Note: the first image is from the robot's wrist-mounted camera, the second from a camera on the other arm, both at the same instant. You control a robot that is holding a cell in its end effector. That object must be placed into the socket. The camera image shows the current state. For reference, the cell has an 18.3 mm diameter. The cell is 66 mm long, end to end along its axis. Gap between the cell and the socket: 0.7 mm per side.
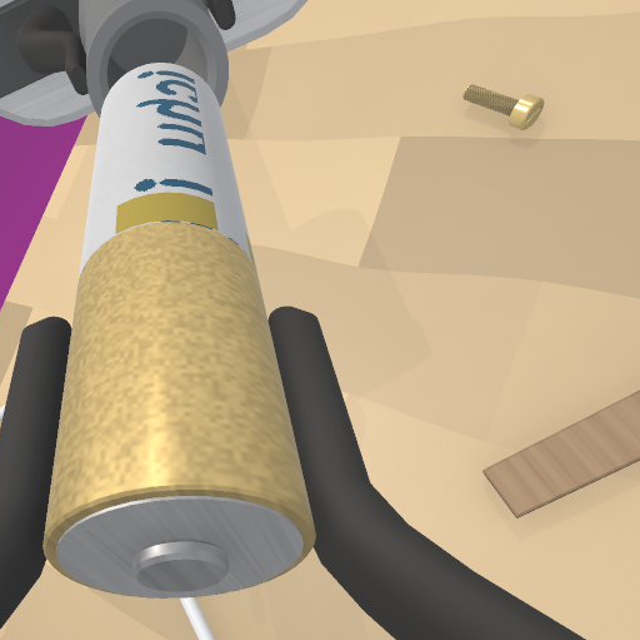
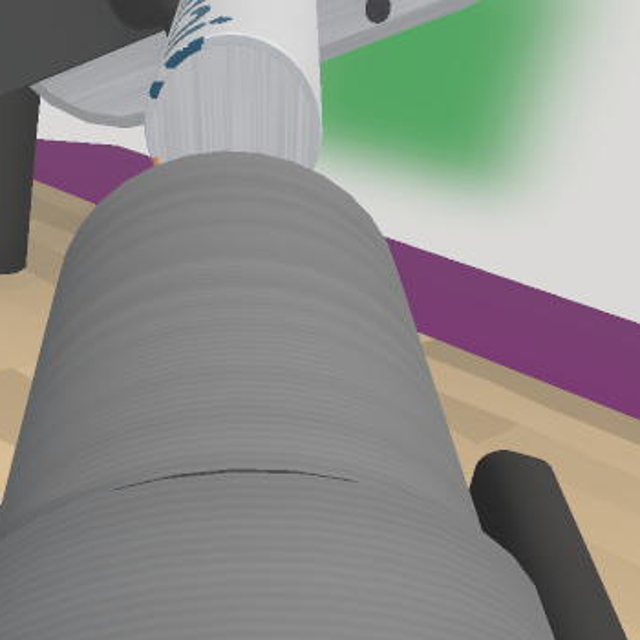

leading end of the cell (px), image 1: (161, 127)
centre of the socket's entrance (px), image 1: (158, 79)
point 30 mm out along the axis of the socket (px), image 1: (177, 152)
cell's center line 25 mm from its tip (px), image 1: (165, 221)
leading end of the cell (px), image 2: (232, 134)
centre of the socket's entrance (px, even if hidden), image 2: (229, 327)
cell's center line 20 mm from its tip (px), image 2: (242, 64)
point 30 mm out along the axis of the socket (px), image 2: (223, 169)
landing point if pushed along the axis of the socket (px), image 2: (241, 281)
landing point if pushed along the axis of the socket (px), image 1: (145, 61)
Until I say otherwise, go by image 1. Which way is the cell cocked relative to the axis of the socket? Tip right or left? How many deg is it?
right, 5°
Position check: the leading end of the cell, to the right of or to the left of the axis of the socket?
left
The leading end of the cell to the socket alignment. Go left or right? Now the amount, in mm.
right, 1.5 mm
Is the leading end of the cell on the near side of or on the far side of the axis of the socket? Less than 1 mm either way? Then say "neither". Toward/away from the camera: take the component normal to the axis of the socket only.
near side
